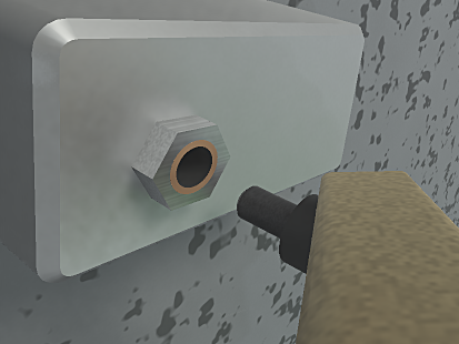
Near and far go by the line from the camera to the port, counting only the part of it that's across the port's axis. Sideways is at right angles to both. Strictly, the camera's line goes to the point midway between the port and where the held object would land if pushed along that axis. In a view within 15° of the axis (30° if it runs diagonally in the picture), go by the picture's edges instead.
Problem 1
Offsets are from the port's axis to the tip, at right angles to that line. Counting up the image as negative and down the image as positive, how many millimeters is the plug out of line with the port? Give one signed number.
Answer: +0.7 mm
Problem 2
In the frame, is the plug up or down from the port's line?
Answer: It's down from the line in the frame.
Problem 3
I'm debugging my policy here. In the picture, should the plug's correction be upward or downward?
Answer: Upward
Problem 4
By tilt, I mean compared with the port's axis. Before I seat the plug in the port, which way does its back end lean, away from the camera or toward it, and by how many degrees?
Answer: Away from the camera, by 3 degrees.
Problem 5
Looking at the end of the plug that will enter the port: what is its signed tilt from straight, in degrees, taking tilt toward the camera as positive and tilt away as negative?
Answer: 3°
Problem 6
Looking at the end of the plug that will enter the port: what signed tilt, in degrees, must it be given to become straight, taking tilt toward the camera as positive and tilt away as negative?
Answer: -3°
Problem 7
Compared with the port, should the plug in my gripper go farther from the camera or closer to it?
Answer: It should go closer to the camera.
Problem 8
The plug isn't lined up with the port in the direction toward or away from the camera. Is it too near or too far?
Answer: Too far
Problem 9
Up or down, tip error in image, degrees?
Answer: Down 2°
